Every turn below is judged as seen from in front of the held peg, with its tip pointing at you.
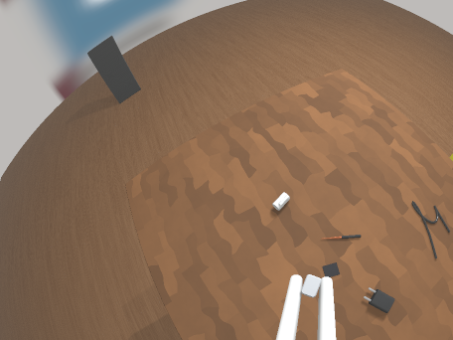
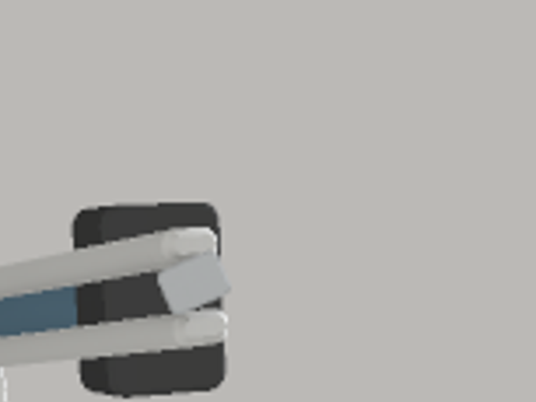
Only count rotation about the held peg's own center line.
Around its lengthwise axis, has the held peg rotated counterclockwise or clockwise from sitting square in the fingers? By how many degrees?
Counterclockwise, 16°

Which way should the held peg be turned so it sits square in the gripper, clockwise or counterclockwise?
Clockwise
